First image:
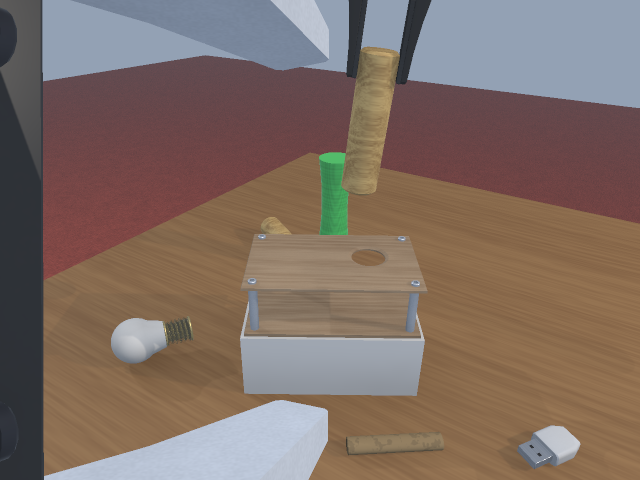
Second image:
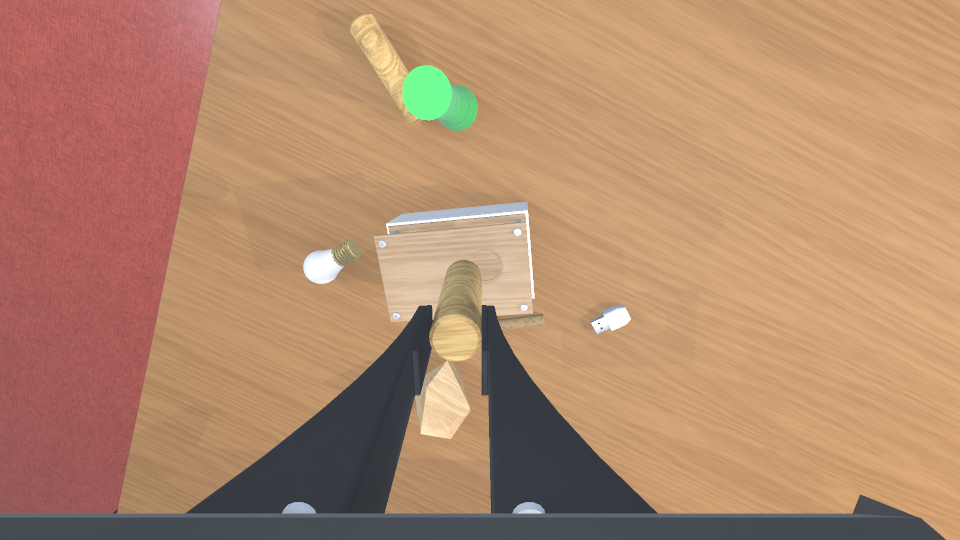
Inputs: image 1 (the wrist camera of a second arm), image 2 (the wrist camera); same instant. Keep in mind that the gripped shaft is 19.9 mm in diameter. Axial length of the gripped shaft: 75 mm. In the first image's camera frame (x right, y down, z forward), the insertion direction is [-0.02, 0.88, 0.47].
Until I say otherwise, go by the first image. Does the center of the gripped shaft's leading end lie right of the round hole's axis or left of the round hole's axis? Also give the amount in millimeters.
left, 8.3 mm
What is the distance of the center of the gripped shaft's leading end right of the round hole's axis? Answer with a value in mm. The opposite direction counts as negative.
-8.3
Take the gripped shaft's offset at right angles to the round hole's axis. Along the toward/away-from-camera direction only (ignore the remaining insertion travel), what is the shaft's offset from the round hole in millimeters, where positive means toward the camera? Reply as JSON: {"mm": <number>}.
{"mm": -6.4}
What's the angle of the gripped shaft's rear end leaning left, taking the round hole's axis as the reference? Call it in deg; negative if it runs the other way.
-5
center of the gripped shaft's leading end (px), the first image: [358, 189]
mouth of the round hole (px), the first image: [368, 255]
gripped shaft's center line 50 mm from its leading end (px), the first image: [372, 100]
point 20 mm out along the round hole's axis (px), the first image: [370, 225]
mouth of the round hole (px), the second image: [485, 266]
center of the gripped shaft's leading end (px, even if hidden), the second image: [463, 276]
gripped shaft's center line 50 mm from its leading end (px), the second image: [458, 313]
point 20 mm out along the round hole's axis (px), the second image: [482, 276]
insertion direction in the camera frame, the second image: [0.09, -0.32, 0.94]
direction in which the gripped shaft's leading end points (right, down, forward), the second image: [0.00, -0.32, 0.95]
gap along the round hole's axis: 39.3 mm
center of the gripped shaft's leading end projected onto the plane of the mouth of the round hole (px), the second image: [472, 256]
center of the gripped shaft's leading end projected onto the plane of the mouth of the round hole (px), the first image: [354, 249]
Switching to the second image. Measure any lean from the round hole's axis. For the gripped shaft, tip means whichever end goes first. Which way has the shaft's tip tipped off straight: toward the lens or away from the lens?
Away from the lens, by 2°.
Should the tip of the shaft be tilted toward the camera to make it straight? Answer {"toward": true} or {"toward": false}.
{"toward": true}
